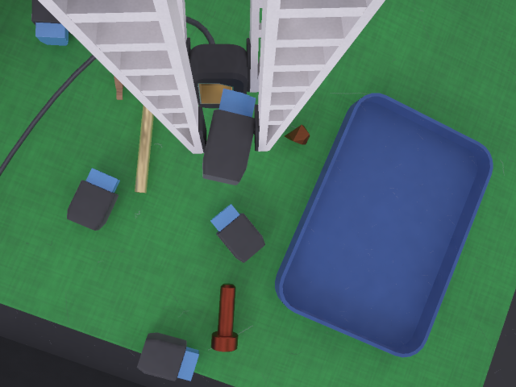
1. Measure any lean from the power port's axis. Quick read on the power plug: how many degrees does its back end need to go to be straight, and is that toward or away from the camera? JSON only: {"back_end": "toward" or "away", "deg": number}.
{"back_end": "toward", "deg": 11.4}
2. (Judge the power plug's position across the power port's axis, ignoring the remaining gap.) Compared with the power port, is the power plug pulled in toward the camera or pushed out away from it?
Pulled in
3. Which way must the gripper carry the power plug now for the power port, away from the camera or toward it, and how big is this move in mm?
Away from the camera, 10 mm.
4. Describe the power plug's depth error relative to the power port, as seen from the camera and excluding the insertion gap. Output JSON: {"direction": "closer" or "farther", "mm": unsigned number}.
{"direction": "closer", "mm": 10}
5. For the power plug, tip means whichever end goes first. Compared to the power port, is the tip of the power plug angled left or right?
Right.
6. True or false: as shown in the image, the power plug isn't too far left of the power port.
True
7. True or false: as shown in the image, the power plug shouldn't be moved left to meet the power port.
False
